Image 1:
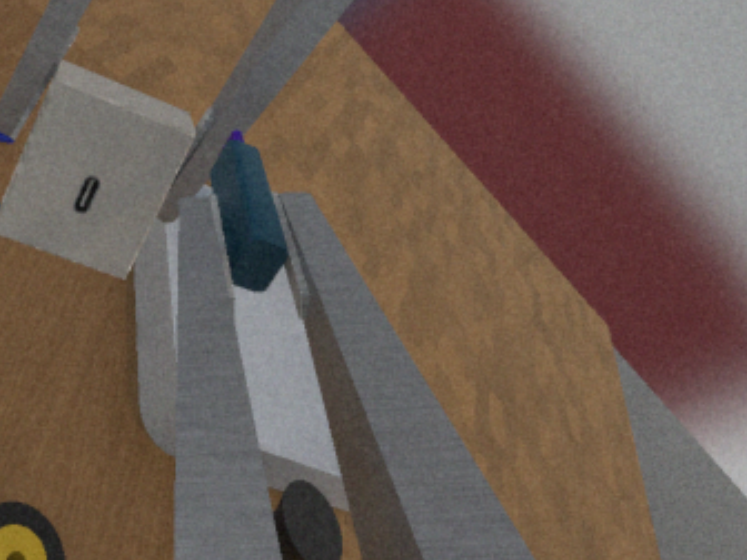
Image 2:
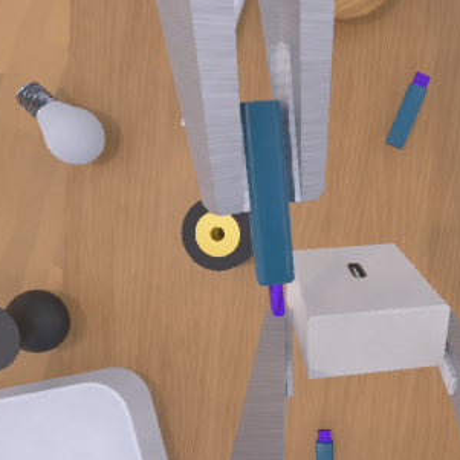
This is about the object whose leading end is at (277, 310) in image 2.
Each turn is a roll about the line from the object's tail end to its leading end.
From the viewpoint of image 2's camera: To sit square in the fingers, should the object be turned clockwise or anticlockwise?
anticlockwise
